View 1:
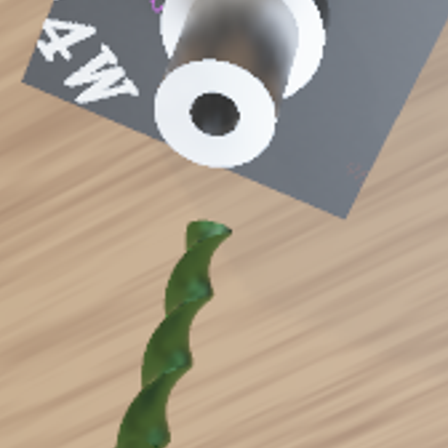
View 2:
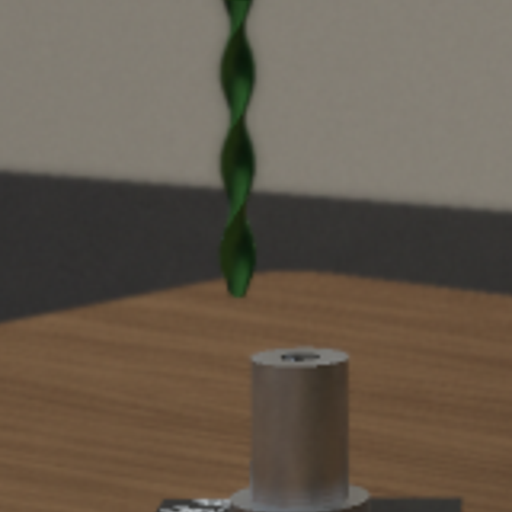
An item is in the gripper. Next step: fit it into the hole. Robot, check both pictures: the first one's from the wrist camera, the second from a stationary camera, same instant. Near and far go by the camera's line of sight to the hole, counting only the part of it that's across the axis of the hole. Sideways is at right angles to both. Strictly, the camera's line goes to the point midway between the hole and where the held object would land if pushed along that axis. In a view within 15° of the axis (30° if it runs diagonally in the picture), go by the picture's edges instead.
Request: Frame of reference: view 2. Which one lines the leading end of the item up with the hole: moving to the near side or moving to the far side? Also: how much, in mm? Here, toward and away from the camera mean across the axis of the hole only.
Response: Far side, 2.3 mm
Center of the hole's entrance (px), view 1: (214,114)
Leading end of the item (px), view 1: (209,229)
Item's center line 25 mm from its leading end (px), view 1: (147,428)
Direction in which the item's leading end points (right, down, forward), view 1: [0.03, -0.55, 0.83]
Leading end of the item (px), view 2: (237,294)
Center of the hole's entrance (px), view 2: (299,357)
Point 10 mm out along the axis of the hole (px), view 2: (300,254)
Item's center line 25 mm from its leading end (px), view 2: (237,32)
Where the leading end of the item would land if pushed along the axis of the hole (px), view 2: (237,362)
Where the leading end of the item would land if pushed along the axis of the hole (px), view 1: (223,185)
